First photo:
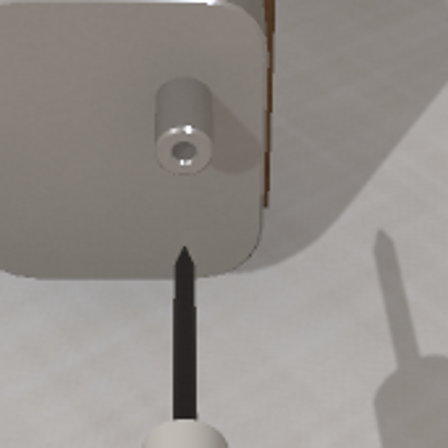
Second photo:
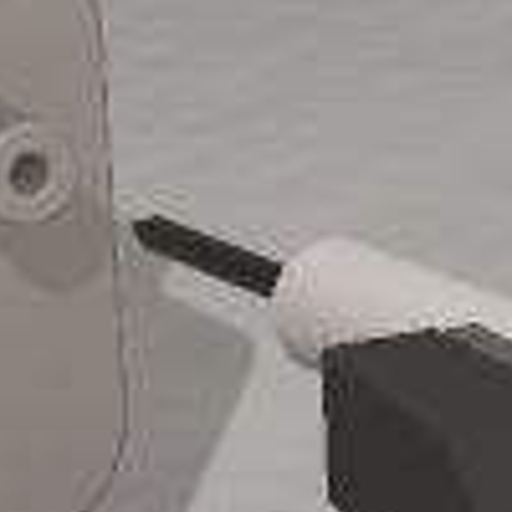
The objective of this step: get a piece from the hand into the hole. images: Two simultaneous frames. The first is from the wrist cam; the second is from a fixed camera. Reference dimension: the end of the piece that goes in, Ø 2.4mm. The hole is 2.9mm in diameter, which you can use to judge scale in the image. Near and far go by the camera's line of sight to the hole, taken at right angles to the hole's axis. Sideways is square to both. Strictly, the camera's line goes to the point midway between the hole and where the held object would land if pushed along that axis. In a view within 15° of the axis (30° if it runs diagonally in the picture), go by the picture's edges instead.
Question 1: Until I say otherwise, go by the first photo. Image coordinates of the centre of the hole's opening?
(184, 153)
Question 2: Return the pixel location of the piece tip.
(184, 247)
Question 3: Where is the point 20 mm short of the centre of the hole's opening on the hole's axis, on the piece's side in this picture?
(184, 262)
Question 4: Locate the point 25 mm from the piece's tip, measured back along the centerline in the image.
(184, 409)
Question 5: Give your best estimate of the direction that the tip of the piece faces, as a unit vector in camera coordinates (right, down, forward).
[0.00, -0.42, 0.91]
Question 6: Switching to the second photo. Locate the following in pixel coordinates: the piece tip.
(133, 225)
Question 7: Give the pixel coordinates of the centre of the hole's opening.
(31, 175)
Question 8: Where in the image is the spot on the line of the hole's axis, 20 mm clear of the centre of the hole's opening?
(150, 232)
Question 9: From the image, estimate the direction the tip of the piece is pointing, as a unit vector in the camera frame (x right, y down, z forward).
[-0.27, -0.19, 0.95]
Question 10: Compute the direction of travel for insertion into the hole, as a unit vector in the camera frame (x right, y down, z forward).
[-0.27, -0.22, 0.94]
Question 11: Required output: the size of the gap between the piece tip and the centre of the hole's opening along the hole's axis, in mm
17.3 mm
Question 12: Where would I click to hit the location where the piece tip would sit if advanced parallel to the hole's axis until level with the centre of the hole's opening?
(31, 175)
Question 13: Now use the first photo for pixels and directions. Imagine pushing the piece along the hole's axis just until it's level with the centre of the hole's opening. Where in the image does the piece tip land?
(184, 153)
